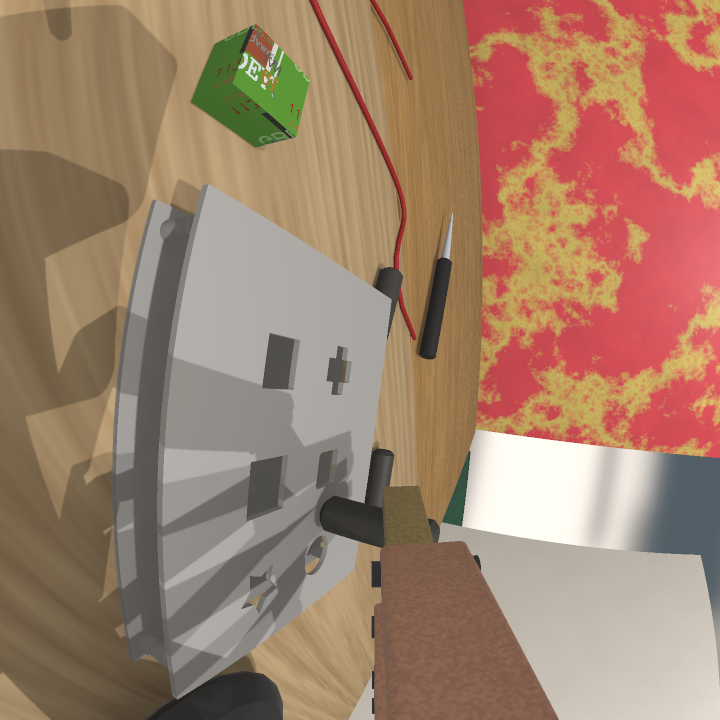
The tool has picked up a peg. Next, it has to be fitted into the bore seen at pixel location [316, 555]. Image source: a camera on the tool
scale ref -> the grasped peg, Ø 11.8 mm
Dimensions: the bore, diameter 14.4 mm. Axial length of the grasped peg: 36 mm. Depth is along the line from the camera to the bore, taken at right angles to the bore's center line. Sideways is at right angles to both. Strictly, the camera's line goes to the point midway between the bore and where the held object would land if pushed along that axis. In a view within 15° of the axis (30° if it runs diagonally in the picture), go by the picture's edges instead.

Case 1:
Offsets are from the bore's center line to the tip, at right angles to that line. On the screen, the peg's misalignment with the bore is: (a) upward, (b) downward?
(a) upward
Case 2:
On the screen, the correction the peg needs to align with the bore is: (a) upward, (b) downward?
(b) downward
